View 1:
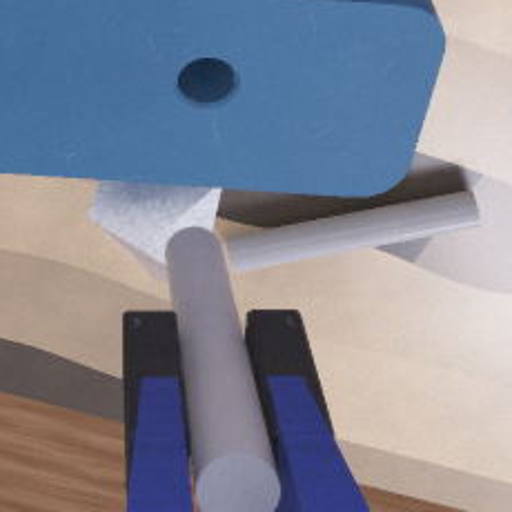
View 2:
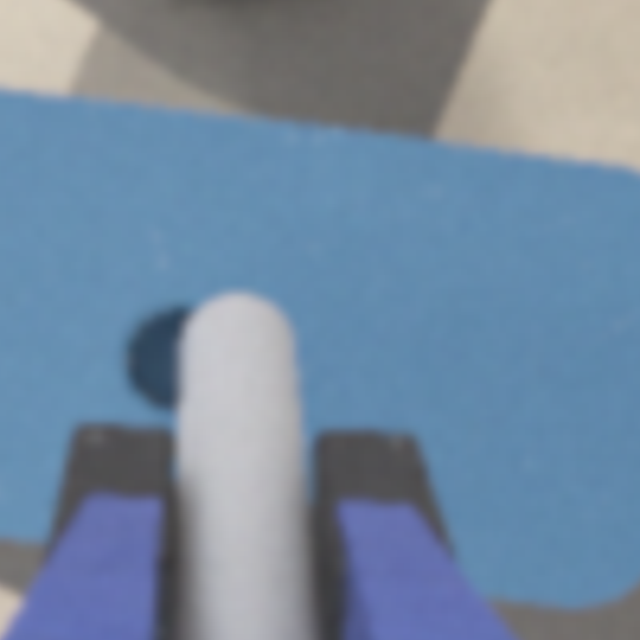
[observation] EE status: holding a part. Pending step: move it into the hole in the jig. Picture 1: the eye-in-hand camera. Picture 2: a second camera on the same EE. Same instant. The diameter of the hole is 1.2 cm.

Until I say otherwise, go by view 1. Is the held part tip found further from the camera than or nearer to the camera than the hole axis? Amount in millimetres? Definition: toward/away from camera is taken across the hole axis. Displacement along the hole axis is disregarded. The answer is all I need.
1 mm further
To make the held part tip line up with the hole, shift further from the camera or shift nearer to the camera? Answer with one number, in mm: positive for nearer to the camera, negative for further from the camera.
1
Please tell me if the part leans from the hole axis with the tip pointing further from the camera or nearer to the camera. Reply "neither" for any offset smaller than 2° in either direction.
further
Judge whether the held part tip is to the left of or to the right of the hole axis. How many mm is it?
6 mm left
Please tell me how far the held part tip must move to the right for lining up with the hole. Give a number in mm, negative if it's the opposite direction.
6
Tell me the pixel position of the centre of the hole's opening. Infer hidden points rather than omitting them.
(206, 83)
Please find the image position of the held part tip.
(193, 253)
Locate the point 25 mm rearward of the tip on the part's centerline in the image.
(206, 320)
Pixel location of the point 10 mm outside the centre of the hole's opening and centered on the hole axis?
(210, 114)
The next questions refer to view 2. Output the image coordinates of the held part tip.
(238, 346)
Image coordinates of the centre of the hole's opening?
(177, 360)
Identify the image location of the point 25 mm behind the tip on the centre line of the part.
(241, 465)
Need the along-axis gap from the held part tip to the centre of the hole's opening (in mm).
46
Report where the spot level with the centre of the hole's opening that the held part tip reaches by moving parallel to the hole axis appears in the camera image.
(227, 343)
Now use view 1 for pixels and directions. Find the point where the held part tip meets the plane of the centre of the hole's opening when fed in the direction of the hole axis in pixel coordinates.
(179, 91)
